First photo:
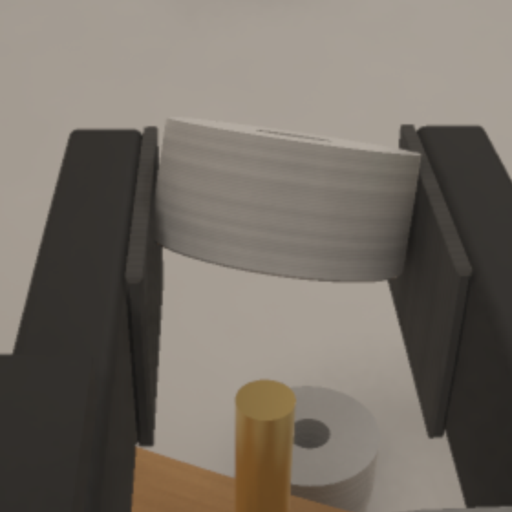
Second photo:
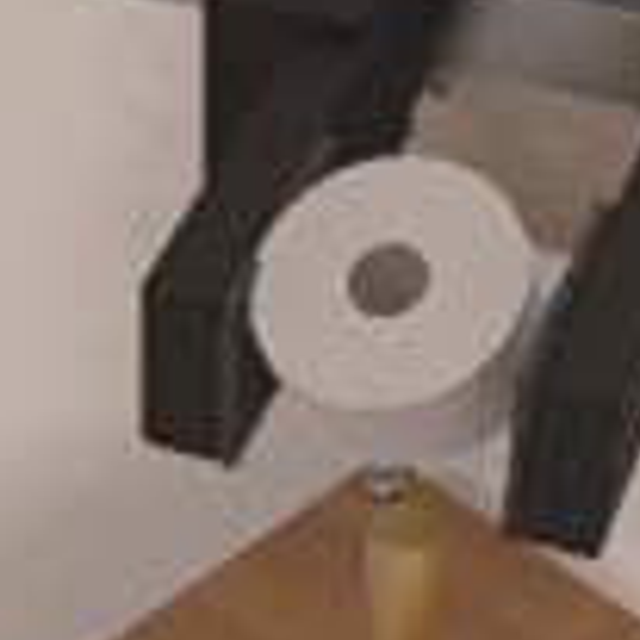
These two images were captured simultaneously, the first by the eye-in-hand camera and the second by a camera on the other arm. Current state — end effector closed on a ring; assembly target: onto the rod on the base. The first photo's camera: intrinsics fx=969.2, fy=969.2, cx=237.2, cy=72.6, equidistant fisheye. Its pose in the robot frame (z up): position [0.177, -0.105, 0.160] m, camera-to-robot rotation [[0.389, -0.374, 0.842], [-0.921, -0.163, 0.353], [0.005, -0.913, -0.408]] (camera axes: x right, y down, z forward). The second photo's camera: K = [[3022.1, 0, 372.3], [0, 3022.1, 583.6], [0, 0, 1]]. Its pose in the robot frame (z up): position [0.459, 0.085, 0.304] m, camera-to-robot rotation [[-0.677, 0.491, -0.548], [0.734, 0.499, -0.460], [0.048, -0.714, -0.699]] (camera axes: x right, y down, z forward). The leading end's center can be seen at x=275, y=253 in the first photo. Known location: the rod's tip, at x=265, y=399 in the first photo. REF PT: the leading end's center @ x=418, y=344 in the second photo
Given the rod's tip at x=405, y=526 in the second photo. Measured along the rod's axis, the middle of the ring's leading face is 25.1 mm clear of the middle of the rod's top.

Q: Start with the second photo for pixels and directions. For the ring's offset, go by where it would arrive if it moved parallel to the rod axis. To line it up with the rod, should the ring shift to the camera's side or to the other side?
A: the camera's side
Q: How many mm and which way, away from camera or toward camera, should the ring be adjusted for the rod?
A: 1.9 mm toward the camera.
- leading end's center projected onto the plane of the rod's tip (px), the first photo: x=270, y=409
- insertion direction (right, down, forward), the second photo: [-0.05, 0.71, 0.70]
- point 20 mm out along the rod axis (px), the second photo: x=415, y=392
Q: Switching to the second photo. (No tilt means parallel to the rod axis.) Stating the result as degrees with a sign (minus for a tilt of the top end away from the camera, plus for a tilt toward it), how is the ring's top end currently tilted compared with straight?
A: +22°
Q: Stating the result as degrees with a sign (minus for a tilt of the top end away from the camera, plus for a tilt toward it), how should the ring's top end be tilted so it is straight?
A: -22°
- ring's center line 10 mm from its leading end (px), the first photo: x=288, y=169
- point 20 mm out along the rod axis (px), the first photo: x=268, y=279
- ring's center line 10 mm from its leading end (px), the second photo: x=396, y=298
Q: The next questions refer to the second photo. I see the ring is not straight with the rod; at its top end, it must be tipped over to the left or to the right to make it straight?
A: It must be tipped to the right.
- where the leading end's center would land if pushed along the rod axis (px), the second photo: x=405, y=514
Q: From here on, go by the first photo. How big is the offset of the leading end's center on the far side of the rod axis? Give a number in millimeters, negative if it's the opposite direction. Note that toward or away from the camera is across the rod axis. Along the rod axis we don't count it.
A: -1.8
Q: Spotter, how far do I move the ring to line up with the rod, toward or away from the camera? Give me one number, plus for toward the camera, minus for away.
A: -1.8 mm
